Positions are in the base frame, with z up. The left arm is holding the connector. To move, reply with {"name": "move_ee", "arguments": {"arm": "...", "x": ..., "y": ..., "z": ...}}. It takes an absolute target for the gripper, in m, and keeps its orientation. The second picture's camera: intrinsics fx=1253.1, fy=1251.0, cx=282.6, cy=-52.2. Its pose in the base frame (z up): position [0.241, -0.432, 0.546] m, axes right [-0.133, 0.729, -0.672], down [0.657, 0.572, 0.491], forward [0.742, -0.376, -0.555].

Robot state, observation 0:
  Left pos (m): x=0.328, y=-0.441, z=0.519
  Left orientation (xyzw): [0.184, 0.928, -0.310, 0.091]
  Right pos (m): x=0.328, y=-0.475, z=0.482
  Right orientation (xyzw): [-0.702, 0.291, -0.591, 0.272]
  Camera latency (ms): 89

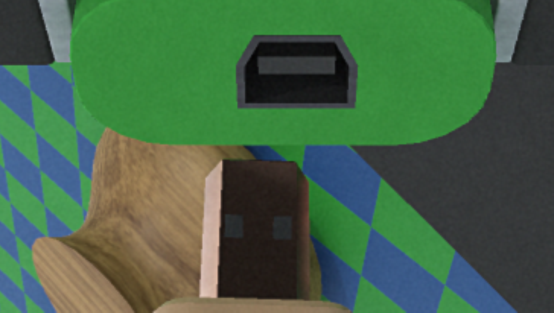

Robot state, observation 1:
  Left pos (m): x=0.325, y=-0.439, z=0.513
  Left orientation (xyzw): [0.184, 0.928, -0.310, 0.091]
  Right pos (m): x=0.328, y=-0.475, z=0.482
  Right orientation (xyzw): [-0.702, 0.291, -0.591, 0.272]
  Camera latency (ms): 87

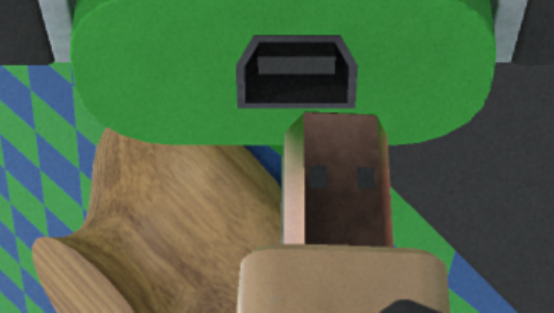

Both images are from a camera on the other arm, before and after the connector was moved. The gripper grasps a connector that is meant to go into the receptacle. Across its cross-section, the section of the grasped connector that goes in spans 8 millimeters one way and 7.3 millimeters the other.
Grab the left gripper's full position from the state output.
x=0.325, y=-0.439, z=0.513
